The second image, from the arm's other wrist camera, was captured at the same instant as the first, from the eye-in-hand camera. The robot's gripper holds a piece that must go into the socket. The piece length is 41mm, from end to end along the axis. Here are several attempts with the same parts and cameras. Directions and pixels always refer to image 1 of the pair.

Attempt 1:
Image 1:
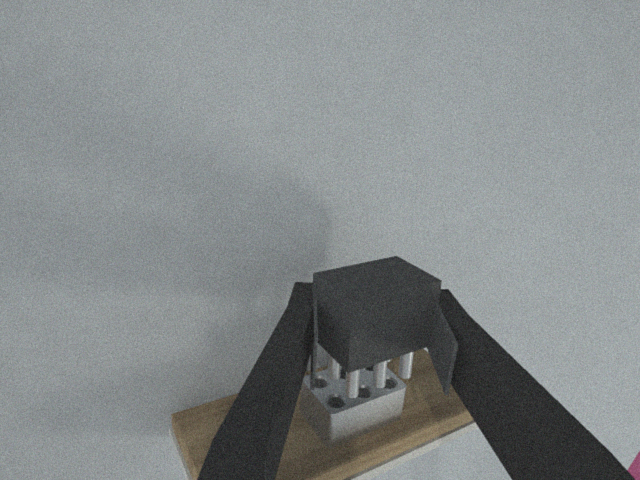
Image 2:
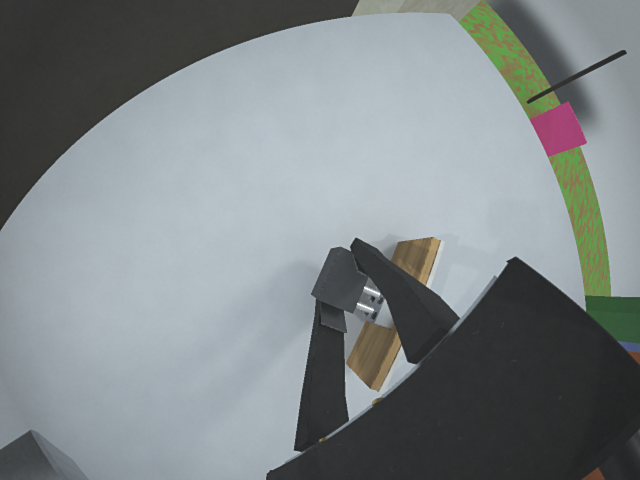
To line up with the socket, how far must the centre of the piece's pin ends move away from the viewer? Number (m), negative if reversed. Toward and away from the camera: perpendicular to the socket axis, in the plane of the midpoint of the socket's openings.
0.002
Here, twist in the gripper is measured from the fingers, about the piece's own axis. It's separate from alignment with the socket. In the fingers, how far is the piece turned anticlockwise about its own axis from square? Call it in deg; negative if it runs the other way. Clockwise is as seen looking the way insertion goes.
29
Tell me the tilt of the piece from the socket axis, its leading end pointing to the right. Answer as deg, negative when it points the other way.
2
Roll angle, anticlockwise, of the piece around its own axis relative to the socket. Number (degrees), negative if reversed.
-1
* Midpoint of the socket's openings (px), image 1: [354, 382]
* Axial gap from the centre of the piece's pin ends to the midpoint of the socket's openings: 0.006 m

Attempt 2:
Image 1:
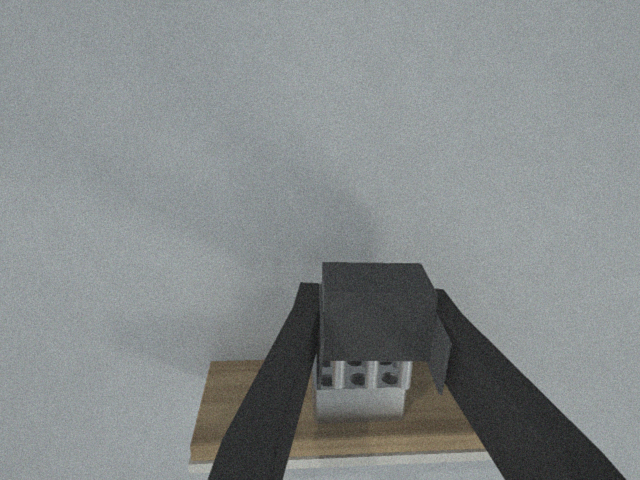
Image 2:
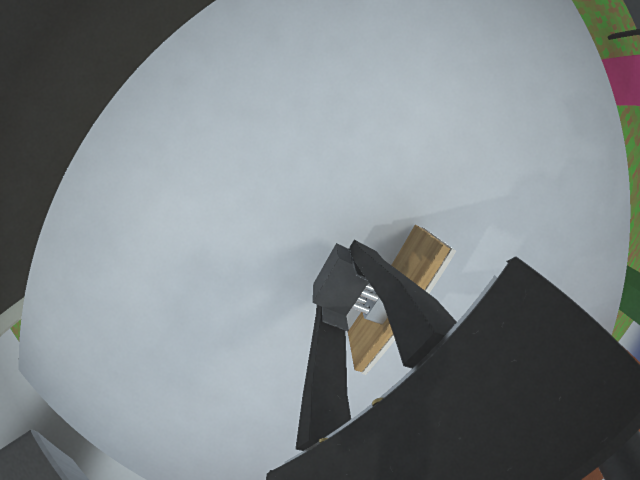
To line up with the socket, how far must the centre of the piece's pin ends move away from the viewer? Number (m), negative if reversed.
0.007
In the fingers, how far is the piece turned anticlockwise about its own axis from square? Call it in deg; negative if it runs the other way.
0
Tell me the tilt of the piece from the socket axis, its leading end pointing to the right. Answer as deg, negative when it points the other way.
-1
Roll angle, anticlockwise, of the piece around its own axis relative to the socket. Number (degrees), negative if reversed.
-3
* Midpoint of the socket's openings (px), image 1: [357, 369]
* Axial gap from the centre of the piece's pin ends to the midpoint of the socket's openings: 0.003 m

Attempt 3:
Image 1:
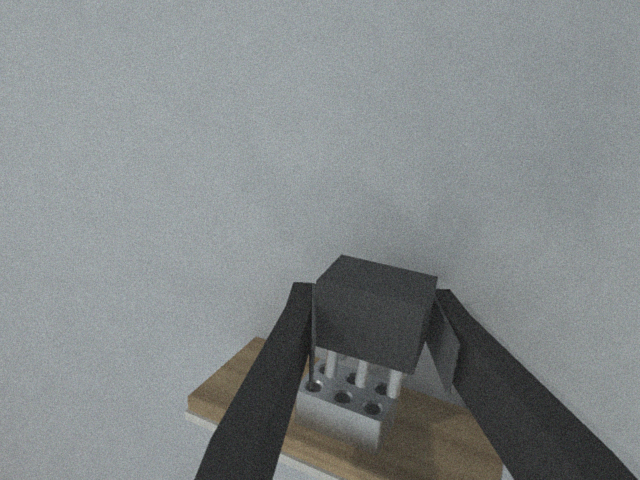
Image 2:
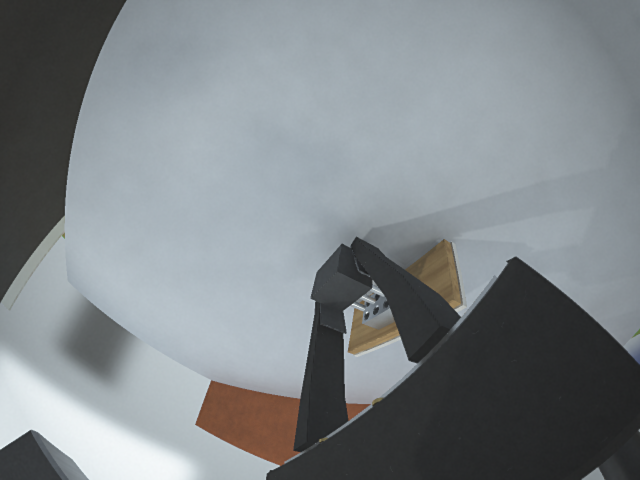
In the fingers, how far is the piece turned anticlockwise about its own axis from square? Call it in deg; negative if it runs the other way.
-23
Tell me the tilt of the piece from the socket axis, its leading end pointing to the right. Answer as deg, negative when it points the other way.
-1
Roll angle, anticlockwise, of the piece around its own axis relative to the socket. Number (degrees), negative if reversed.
4
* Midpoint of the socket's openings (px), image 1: [348, 387]
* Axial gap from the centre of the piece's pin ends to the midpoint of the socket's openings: 0.007 m
